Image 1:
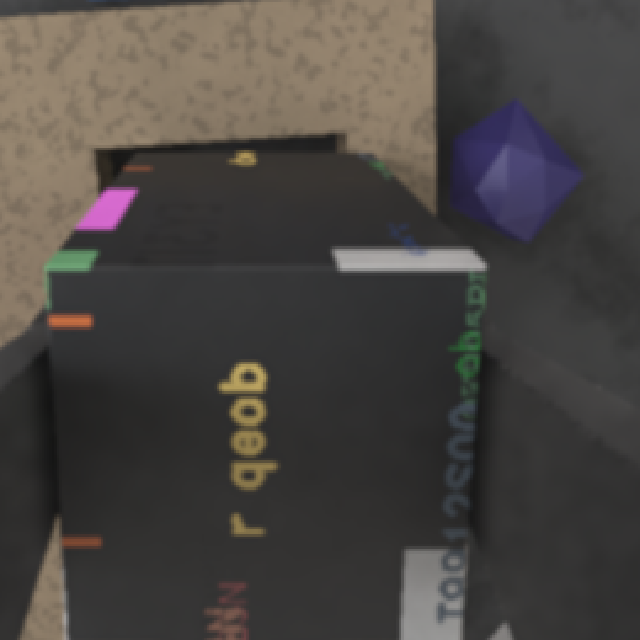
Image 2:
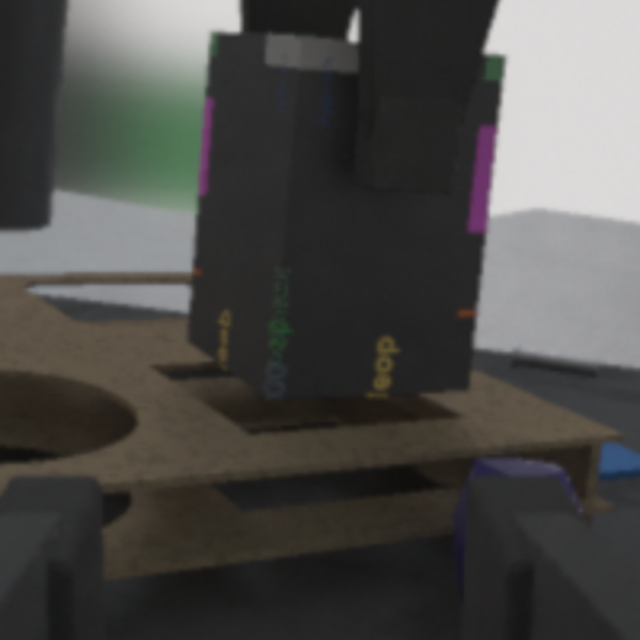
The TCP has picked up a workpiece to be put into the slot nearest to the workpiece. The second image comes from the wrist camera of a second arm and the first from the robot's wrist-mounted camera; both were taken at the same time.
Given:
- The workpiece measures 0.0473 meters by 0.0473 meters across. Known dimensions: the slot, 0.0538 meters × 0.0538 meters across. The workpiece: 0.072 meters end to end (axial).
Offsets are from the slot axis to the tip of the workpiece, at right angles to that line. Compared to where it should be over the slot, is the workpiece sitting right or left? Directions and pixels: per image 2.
right
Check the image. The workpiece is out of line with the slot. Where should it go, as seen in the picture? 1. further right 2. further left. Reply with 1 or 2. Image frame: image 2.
2
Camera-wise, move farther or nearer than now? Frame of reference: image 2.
Farther
